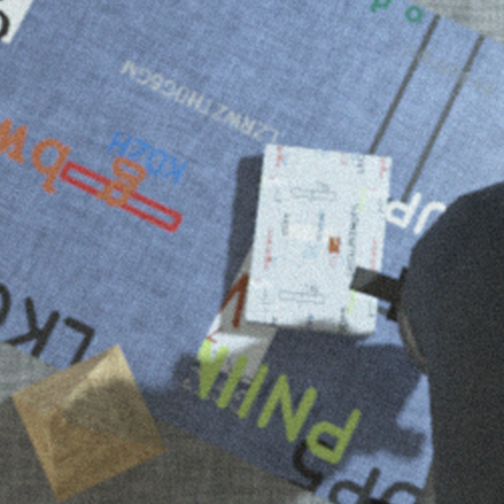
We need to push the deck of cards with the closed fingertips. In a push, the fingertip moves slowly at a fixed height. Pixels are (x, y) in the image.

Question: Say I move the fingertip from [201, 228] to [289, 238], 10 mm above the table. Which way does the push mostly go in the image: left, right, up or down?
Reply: right

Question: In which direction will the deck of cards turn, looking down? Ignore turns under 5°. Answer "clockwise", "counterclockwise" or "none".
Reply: none
